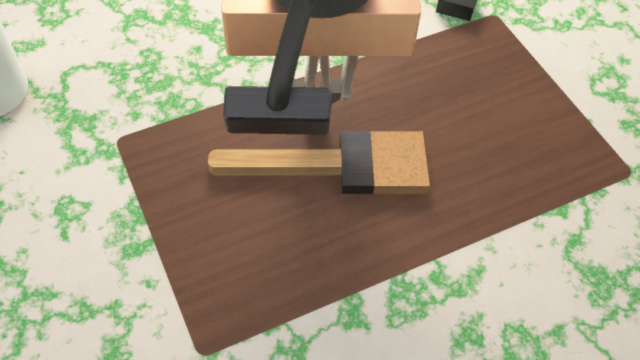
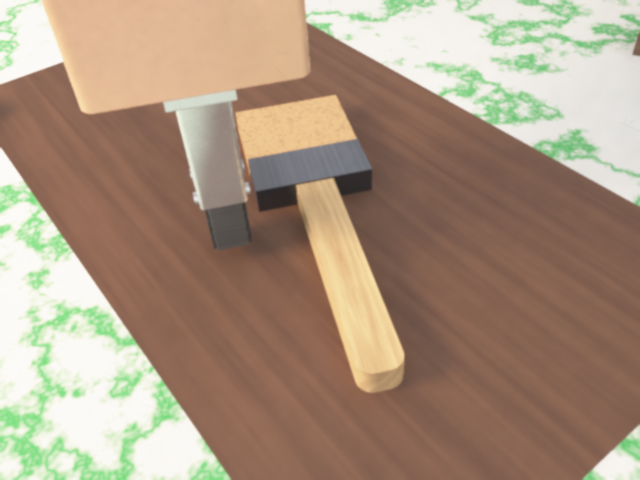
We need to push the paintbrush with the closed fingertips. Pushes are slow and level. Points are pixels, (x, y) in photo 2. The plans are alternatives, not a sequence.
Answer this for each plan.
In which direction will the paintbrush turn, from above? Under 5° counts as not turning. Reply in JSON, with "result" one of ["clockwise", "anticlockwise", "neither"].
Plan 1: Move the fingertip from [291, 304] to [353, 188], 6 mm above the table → {"result": "anticlockwise"}
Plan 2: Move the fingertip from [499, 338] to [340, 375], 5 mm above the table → {"result": "clockwise"}
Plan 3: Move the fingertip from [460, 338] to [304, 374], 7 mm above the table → {"result": "clockwise"}
